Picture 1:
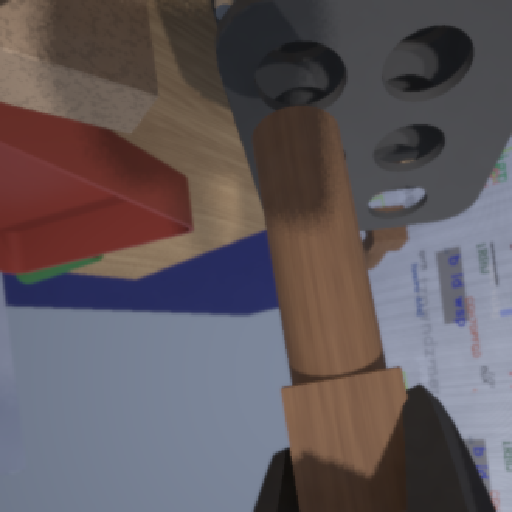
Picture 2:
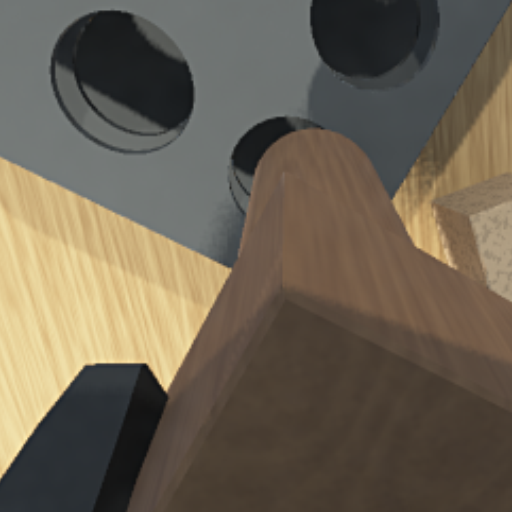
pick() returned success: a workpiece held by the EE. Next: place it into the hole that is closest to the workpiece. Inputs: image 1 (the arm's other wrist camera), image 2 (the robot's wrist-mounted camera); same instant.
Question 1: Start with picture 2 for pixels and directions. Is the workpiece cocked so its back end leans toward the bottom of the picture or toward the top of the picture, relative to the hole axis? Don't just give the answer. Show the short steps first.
Tip at [317, 194]
50 mm back along its center line: [330, 281]
If it were straight, that would be at [343, 291]
The difference has a component of 11.2 px toward the top of the picture
At about 6.87 px/mm, that's 11.2 / 6.87 = 1.6 mm
Its back end leans asin(1.6 / 50) = 2° that way, so its tip points toward the bottom of the picture
Answer: up
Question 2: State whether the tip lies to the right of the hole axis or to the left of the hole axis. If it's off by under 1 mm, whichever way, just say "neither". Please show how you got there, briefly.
Tip at [317, 194], hole at [290, 179]
Gap along the axis ≈ 15.2 mm
Pushed straight in, it lands at [311, 175]
Its miss has a component of 21.4 px to the right
Scale that way ≈ 4.7 px/mm
Offset = 21.4 / 4.7 = 4.6 mm
Answer: right
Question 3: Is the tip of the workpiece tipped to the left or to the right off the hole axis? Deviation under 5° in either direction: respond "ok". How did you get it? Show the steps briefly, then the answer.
Tip at [317, 194]
50 mm back along its center line: [330, 281]
If it were straight, that would be at [343, 291]
The difference has a component of 13.1 px to the left
At about 7.39 px/mm, that's 13.1 / 7.39 = 1.8 mm
Its back end leans asin(1.8 / 50) = 2° that way, so its tip points to the right
Answer: ok
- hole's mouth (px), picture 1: [301, 81]
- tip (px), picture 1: [296, 138]
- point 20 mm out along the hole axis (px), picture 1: [309, 145]
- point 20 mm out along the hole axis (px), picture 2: [295, 205]
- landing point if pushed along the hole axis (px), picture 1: [290, 91]
